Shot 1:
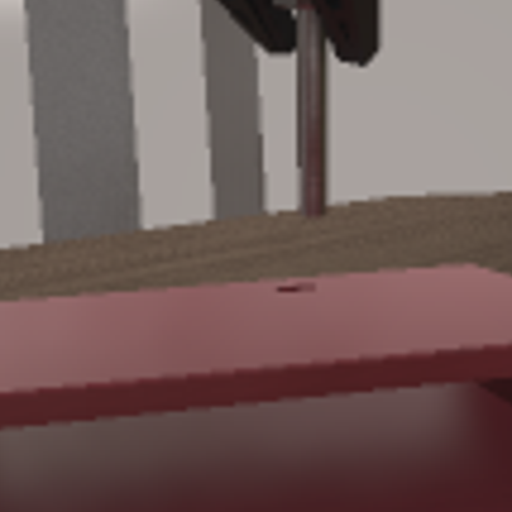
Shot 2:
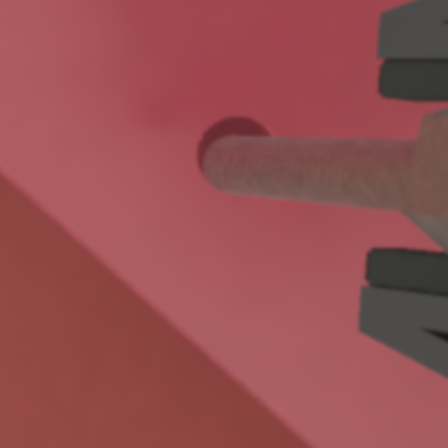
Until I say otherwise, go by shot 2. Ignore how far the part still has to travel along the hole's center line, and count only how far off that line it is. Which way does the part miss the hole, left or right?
left
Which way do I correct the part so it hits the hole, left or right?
right
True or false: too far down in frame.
False
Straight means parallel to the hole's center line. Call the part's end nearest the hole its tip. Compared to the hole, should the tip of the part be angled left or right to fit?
Right.
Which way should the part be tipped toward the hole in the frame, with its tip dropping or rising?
rising
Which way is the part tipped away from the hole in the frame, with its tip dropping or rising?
dropping
